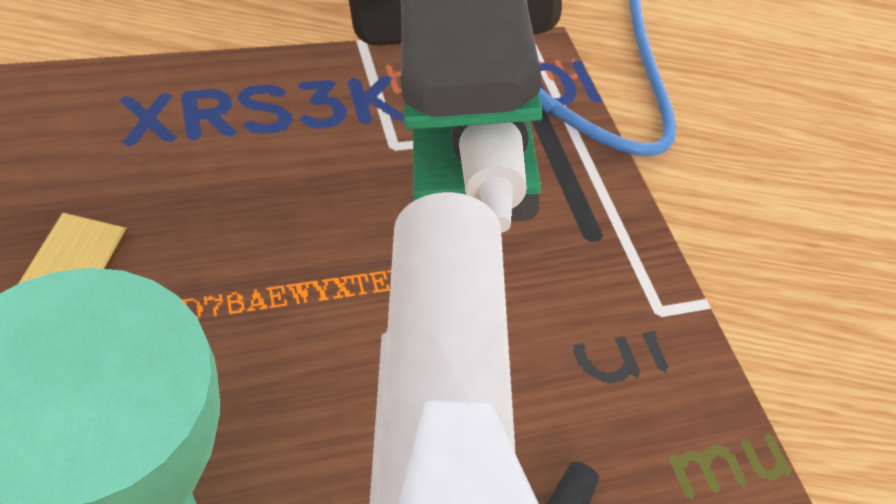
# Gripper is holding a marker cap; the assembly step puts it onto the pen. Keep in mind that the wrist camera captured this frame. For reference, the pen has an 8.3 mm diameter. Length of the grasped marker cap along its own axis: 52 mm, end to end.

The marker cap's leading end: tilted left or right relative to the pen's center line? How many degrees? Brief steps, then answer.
Leading end at (447, 230)
20 mm back along its center line: (447, 378)
If it were straight, that would be at (454, 375)
The difference has a component of 7.3 px left
At about 10.7 px/mm, that's 7.3 / 10.7 = 0.7 mm
Its rear end leans asin(0.7 / 20) = 2° that way, so its leading end points right
Final answer: Right, 2°

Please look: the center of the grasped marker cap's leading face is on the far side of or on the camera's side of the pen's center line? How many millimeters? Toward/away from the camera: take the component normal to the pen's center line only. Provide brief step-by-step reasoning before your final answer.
Leading end at (447, 230), pen at (500, 224)
Gap along the axis ≈ 5.0 mm
Pushed straight on, it lands at (446, 201)
Its miss has a component of 27.7 px towards the camera
Scale that way ≈ 6.47 px/mm
Offset = 27.7 / 6.47 = 4.3 mm
Final answer: Camera's side, 4.3 mm

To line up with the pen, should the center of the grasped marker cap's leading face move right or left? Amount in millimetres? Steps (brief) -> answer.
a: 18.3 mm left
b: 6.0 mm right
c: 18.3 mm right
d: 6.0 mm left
Leading end at (447, 230), pen at (500, 224)
Gap along the axis ≈ 5.0 mm
Pushed straight on, it lands at (446, 201)
Its miss has a component of 51.9 px left
Scale that way ≈ 8.6 px/mm
Offset = 51.9 / 8.6 = 6.0 mm
Final answer: b

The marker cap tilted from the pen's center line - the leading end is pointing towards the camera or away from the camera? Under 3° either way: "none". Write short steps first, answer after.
If it were straight, the marker cap would be seen about 42° from end-on
It's seen about 44° from end-on
Its rear end leans 44 - 42 = 2° away from the camera, so its leading end points towards the camera
Final answer: none
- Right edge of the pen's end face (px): (510, 224)
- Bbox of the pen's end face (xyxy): [489, 216, 510, 232]
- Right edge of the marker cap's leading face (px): (500, 227)
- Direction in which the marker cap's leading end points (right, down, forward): [0.00, -0.71, 0.71]
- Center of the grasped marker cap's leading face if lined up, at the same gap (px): (503, 254)
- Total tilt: 2°
